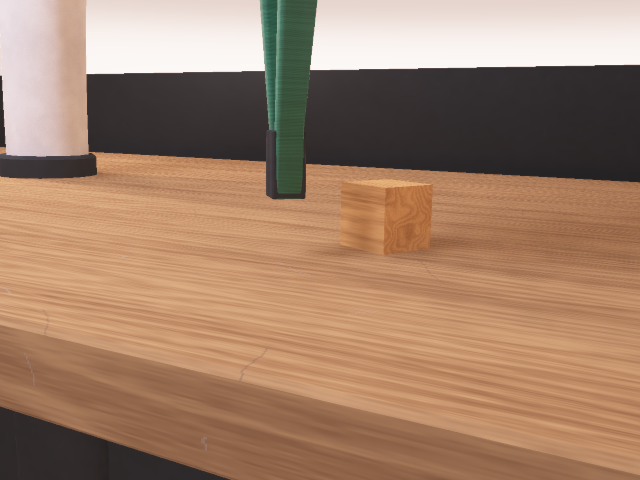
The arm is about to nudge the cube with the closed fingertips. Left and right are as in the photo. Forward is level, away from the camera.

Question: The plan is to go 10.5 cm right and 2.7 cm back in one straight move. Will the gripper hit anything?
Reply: No
